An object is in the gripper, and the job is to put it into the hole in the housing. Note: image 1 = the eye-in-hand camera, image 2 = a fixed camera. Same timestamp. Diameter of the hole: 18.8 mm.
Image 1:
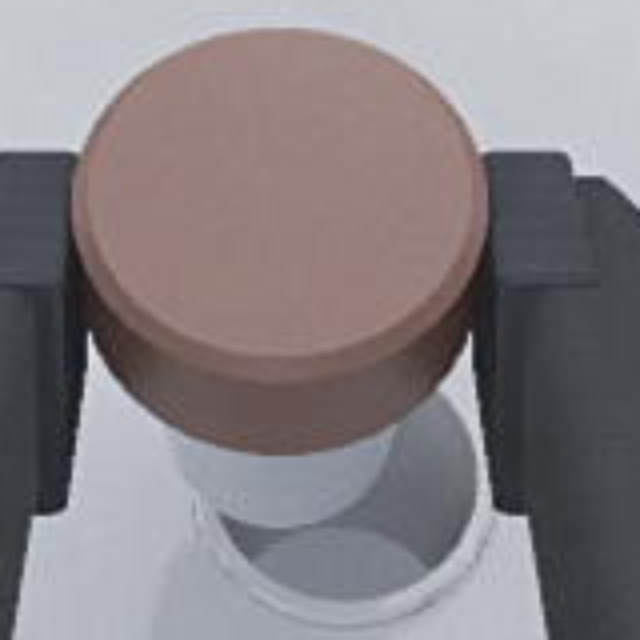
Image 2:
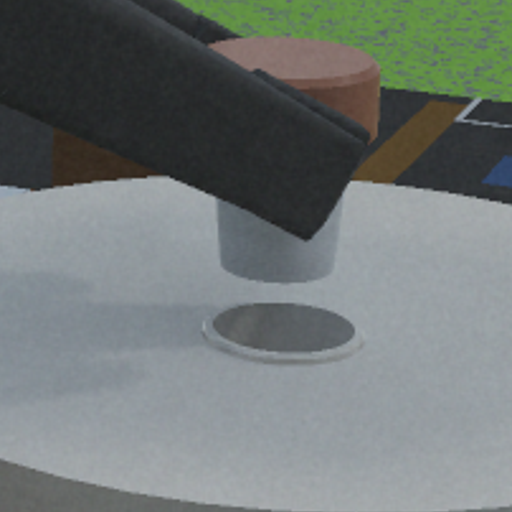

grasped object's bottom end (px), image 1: (279, 421)
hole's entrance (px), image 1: (344, 472)
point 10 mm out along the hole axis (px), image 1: (347, 400)
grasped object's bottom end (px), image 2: (277, 264)
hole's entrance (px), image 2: (283, 326)
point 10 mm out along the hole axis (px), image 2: (286, 254)
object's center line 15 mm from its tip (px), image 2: (281, 156)
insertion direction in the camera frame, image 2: [-0.02, 0.98, 0.22]
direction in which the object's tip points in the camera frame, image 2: [-0.02, 0.98, 0.22]
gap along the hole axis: 7.2 mm
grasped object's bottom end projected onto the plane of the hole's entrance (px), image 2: (274, 315)
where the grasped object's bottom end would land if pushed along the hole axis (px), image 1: (279, 471)
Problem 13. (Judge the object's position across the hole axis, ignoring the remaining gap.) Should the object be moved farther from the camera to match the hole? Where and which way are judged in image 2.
No
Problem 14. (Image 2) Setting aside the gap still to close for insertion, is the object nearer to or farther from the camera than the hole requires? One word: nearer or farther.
farther
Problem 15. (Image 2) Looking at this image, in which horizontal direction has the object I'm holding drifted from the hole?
To the left.
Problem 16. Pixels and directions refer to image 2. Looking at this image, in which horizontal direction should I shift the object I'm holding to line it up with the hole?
To the right.
